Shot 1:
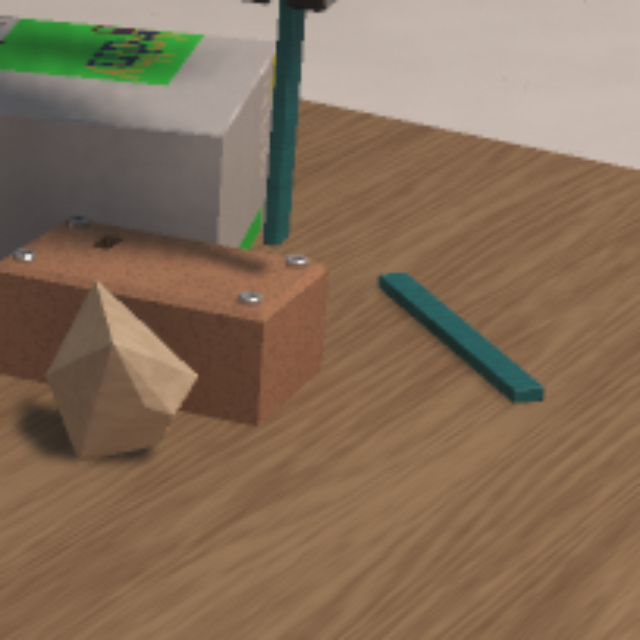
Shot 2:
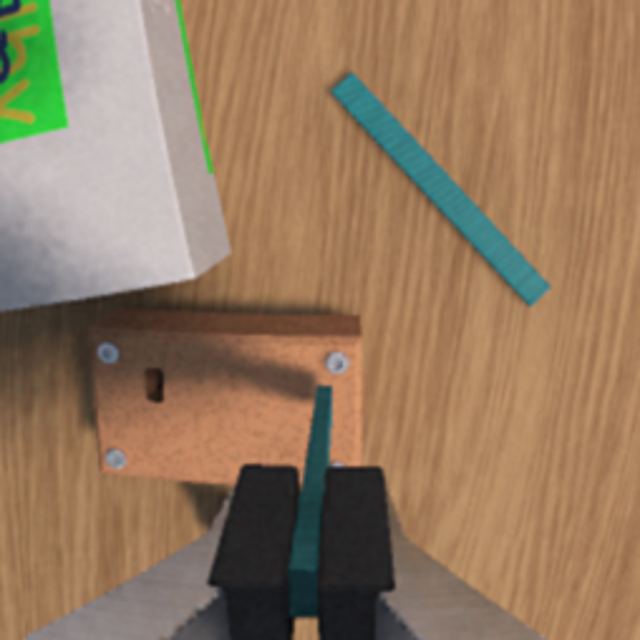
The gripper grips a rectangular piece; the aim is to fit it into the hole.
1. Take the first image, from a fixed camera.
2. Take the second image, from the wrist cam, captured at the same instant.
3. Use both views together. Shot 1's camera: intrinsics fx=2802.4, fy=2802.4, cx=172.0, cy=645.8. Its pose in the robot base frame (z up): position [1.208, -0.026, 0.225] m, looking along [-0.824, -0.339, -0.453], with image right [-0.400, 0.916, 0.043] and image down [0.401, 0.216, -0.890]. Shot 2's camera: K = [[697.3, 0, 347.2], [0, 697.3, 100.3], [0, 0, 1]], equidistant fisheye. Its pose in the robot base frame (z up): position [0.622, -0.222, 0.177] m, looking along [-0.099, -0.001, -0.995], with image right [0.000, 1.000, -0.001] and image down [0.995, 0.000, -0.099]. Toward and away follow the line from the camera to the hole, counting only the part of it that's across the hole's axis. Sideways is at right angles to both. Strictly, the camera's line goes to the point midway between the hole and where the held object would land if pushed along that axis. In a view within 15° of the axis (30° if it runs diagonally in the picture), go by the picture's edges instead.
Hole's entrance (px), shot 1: [107, 242]
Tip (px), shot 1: [275, 241]
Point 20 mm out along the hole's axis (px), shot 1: [110, 153]
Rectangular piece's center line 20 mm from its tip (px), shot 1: [282, 150]
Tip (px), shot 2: [324, 400]
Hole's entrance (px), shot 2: [154, 385]
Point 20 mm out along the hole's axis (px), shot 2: [128, 413]
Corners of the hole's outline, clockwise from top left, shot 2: [144, 367], [163, 368], [164, 403], [146, 401]
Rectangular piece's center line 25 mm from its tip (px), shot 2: [320, 442]
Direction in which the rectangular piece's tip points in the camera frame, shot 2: [0.00, 0.12, 0.99]
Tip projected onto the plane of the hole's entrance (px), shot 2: [325, 391]
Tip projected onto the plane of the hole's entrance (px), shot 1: [273, 272]
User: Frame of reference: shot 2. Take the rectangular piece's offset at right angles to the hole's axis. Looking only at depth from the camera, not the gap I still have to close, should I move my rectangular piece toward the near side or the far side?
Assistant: Toward the far side.
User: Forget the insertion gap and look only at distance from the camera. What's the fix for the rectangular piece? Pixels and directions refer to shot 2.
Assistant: Move it away from the camera.
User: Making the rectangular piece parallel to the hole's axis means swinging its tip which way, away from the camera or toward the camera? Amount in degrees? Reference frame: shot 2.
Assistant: Toward, 1 degree
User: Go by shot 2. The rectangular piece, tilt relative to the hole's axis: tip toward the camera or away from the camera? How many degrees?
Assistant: Away, 1 degree
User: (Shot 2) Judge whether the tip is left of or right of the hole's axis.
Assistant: Right
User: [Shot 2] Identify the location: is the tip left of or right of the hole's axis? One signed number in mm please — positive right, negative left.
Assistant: 35.0
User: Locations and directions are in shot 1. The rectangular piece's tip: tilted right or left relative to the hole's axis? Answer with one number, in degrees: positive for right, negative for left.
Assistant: -1
